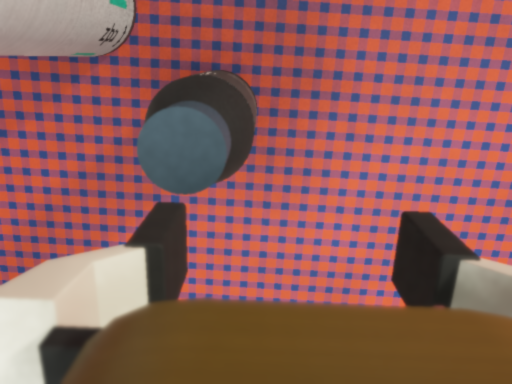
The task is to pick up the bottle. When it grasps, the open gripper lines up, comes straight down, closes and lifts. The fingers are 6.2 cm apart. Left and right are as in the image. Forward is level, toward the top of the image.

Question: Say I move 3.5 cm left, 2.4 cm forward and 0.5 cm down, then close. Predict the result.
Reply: The fingers miss it, and close on air.
